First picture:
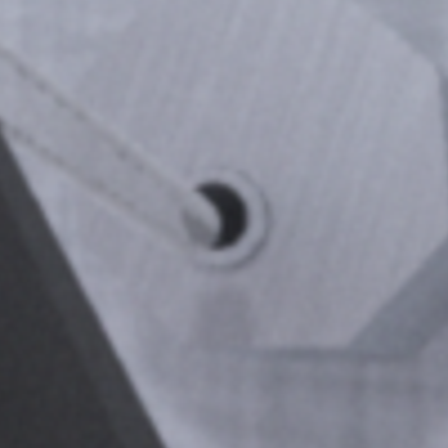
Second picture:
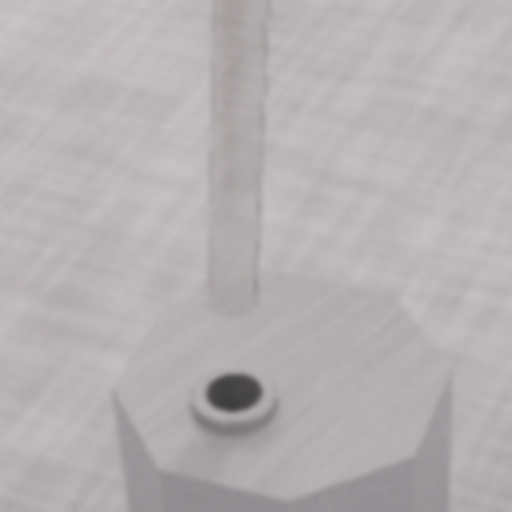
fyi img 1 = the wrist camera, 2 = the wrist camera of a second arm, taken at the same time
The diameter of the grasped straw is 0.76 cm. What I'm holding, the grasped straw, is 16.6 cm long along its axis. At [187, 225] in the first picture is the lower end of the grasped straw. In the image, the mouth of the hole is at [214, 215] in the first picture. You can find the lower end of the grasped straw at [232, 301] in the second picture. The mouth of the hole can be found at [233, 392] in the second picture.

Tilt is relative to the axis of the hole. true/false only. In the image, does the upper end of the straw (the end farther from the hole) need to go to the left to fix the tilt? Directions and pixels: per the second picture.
true

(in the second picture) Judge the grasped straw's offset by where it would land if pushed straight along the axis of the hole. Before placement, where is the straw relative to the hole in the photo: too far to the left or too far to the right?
It's too far to the right.

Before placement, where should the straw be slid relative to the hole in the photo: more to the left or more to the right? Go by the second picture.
It should be slid more to the left.

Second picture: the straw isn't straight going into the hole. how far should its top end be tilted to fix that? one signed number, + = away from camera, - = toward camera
-3°

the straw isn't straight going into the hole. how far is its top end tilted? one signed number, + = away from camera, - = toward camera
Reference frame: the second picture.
+3°

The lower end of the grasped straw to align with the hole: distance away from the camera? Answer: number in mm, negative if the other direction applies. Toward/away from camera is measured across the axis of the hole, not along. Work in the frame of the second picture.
3.9

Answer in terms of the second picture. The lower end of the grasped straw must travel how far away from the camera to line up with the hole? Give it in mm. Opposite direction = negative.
3.9
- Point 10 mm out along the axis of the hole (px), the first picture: [192, 208]
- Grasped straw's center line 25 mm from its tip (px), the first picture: [134, 186]
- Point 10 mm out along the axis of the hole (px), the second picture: [229, 342]
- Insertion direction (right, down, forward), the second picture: [0.07, 0.75, 0.65]
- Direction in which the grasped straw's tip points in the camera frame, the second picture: [-0.01, 0.79, 0.62]
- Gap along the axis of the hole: 21.0 mm
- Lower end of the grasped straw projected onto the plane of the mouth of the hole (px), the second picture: [240, 409]
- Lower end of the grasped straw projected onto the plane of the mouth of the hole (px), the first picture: [234, 240]

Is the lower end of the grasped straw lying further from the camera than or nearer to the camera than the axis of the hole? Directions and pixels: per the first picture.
Nearer

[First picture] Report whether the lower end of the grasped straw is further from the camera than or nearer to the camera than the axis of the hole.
Nearer
